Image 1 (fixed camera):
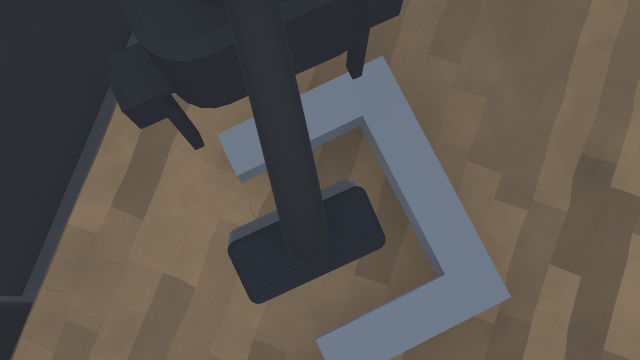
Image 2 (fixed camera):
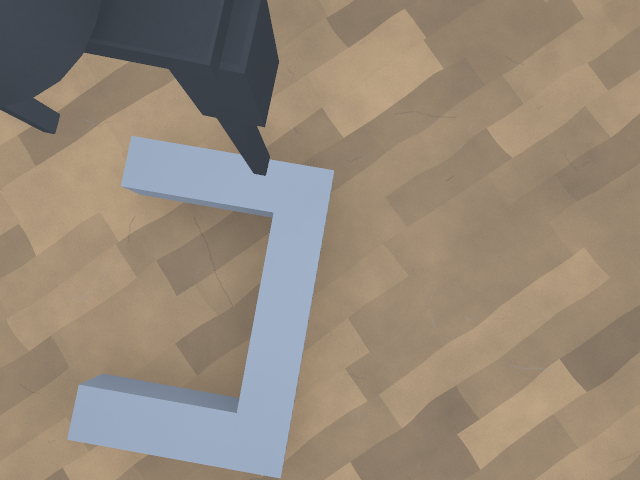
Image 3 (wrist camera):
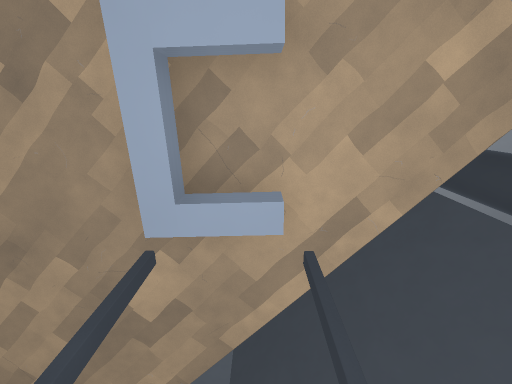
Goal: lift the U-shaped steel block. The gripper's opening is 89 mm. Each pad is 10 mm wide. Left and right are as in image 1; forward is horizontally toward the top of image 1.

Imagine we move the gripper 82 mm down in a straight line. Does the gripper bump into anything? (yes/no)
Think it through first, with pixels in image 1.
Path of the gripper's tip: (276, 105) to (284, 139)
Height above the table: 81 mm to -2 mm
After 54 mm, a finger hits the U-shaped steel block at (350, 91).
Answer: yes
